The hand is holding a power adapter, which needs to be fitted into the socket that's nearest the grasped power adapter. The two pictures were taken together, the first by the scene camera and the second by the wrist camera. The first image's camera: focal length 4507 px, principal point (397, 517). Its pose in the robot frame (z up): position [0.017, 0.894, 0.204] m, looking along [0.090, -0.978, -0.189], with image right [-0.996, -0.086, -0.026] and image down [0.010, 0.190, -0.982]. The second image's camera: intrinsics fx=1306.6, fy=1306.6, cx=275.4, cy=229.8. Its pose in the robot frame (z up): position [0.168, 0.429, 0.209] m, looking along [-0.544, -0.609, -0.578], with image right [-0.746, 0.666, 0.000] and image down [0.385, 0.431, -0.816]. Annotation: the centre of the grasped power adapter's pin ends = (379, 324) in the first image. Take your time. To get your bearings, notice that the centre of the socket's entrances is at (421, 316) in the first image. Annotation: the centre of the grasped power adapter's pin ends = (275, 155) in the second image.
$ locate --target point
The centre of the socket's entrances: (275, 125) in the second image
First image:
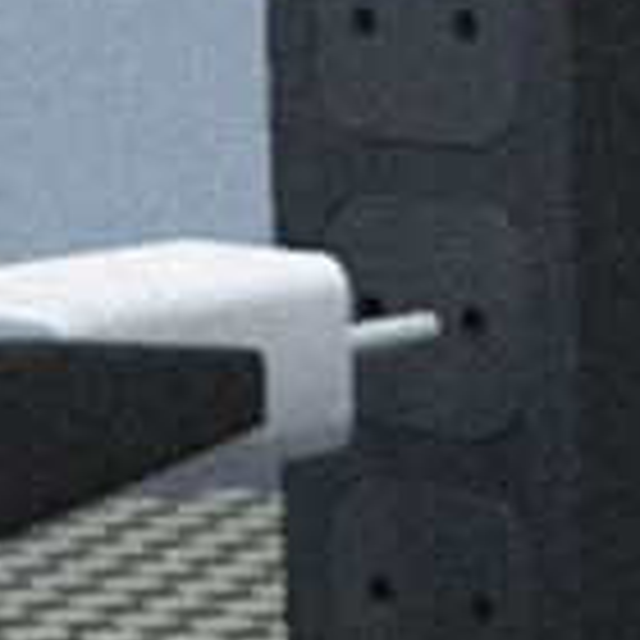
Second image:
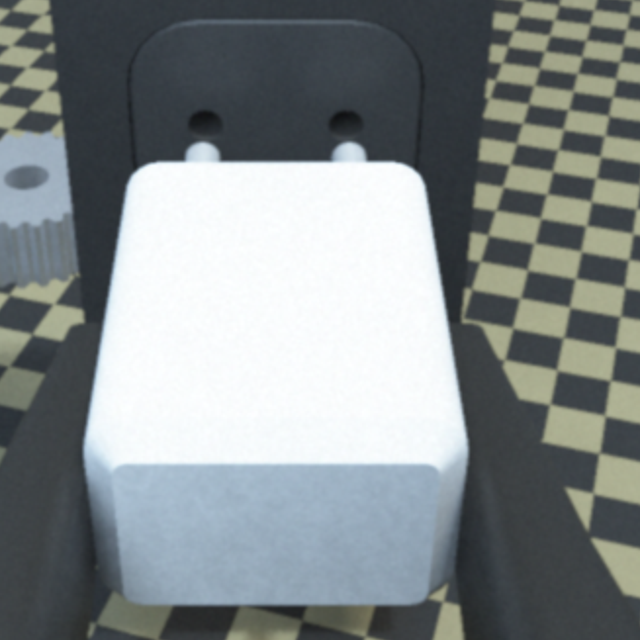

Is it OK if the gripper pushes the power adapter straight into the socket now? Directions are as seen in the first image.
Yes. It's lined up and straight, so push it straight in.

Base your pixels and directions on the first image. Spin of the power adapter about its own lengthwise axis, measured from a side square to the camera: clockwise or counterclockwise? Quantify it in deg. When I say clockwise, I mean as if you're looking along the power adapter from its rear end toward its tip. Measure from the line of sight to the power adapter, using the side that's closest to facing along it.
12° clockwise
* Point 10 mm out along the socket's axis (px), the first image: (365, 326)
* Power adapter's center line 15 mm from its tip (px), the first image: (292, 339)
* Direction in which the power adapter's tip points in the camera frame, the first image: [0.73, -0.15, 0.67]
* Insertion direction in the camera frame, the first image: [0.73, -0.15, 0.67]
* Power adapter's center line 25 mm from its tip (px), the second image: (275, 271)
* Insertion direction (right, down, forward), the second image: [0.00, -0.58, 0.82]
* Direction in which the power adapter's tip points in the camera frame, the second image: [0.00, -0.58, 0.81]
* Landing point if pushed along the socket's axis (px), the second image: (275, 125)
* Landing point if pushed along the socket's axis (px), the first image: (421, 317)
